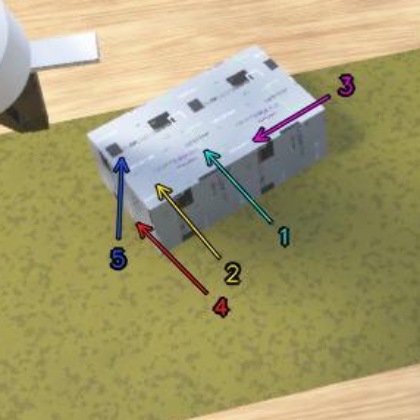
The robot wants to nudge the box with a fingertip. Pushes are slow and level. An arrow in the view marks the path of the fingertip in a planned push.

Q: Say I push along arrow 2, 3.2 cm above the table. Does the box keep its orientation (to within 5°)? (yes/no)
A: no
